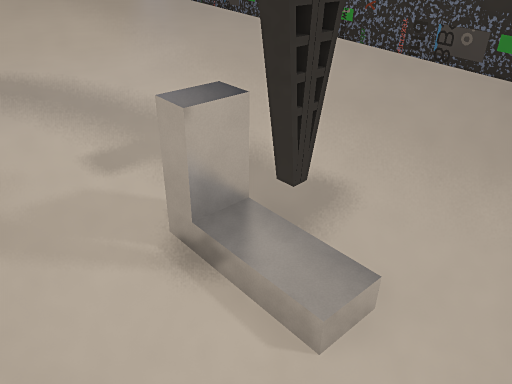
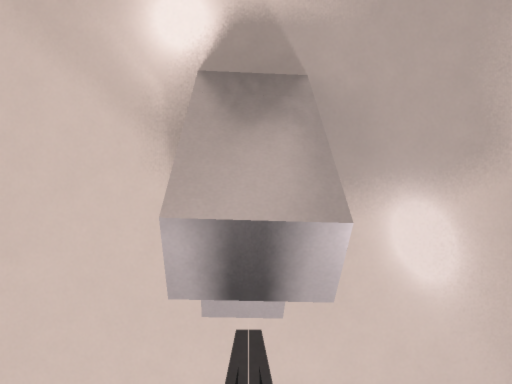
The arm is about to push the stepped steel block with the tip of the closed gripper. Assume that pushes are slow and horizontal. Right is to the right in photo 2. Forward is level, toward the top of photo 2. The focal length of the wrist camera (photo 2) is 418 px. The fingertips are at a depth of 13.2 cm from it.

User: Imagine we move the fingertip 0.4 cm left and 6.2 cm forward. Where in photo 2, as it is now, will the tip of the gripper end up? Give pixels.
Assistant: (227, 175)

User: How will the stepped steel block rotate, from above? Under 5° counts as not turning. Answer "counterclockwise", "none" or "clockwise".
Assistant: none

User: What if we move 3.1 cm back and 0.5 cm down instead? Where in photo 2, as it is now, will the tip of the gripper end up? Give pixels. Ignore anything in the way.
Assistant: (249, 374)

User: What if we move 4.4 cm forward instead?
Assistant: (246, 235)
